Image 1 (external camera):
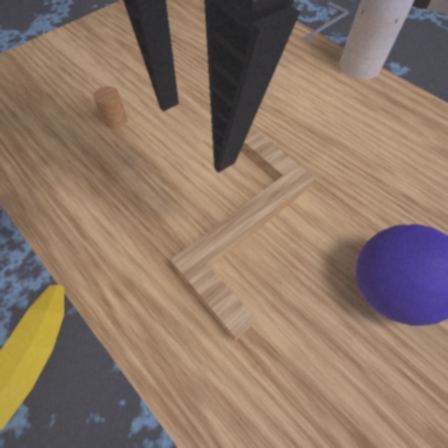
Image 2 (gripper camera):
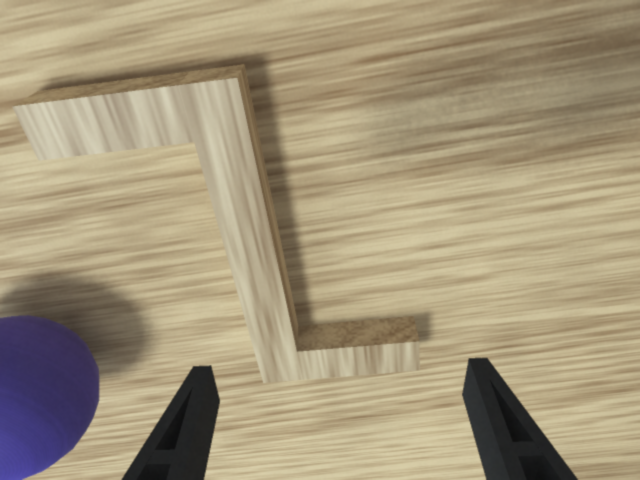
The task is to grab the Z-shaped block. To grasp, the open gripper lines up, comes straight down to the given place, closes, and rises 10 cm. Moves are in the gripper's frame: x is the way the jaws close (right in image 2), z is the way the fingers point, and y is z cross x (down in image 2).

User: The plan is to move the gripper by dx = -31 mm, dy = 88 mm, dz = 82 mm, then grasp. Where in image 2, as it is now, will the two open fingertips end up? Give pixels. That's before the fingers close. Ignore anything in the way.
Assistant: (213, 369) and (329, 366)

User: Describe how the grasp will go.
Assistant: A finger hits the Z-shaped block on the way in.

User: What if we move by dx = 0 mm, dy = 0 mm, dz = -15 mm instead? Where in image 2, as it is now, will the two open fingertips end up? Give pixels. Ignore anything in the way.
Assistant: (201, 447) and (484, 440)

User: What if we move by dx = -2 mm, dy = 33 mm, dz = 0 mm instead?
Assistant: (229, 468) and (441, 464)

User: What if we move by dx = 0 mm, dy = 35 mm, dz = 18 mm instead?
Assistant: (247, 413) and (435, 408)
